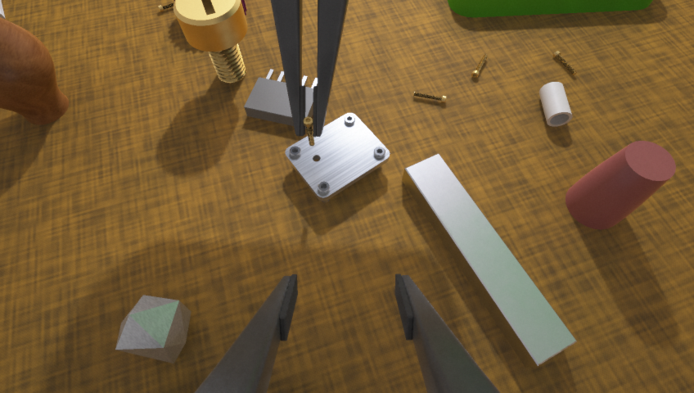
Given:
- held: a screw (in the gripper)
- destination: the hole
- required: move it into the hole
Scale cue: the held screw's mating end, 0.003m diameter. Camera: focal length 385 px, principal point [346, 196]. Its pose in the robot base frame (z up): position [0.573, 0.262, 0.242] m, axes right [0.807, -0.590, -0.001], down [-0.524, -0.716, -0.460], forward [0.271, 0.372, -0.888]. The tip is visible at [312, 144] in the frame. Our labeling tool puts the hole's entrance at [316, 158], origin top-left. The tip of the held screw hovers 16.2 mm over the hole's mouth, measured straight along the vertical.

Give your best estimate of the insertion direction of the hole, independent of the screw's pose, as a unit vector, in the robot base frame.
[0.00, 0.00, -1.00]
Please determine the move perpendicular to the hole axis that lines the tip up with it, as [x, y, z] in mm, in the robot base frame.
[1.9, 0.6, 0.0]
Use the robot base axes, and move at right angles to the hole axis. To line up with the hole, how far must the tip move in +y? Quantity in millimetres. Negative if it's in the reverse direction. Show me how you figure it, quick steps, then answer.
Move right ≈ 1.4 mm, along [0.89, -0.46, 0.00]
Move away from the camera ≈ 1.5 mm, along [0.46, 0.89, 0.00]
y: 1.4 × -0.46 + 1.5 × 0.89 = 0.7 mm
=> 0.7
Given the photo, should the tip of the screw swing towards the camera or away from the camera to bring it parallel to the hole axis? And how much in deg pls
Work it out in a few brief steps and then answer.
Tip at [312, 144]
20 mm back along its center line: [308, 121]
If it were straight, that would be at [308, 120]
The difference has a component of 1.7 px towards the camera
At about 1.64 px/mm, that's 1.7 / 1.64 = 1.0 mm
Its tail end leans asin(1.0 / 20) = 3° that way, so its tip points away from the camera
=> 3 degrees towards
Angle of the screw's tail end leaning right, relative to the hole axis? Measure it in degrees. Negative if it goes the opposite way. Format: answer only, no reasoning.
-1
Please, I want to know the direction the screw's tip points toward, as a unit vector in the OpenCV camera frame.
[0.01, 0.41, 0.91]
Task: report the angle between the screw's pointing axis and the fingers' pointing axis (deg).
48
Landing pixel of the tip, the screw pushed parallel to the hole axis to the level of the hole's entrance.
[314, 160]
